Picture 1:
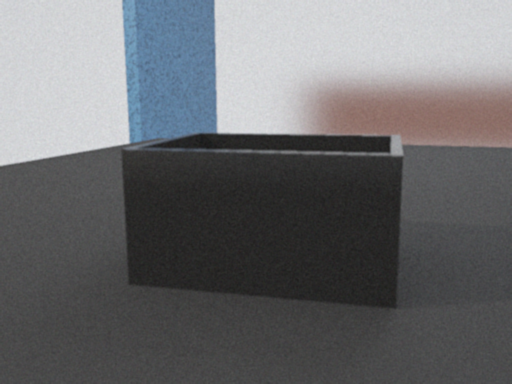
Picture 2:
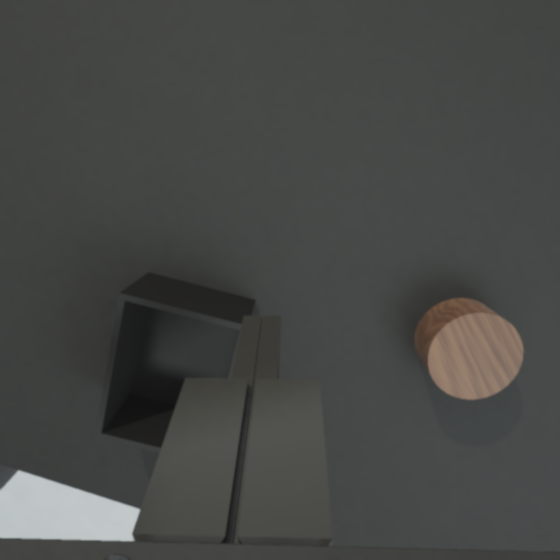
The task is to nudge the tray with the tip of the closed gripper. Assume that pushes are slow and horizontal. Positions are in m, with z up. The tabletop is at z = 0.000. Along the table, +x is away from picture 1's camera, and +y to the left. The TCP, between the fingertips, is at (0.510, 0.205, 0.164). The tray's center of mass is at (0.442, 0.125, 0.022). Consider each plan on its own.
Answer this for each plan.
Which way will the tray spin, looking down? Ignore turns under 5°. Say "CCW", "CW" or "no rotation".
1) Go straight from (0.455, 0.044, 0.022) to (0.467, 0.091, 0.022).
CCW
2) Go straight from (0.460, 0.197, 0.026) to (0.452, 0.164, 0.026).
no rotation
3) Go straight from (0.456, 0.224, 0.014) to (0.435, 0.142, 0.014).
CCW
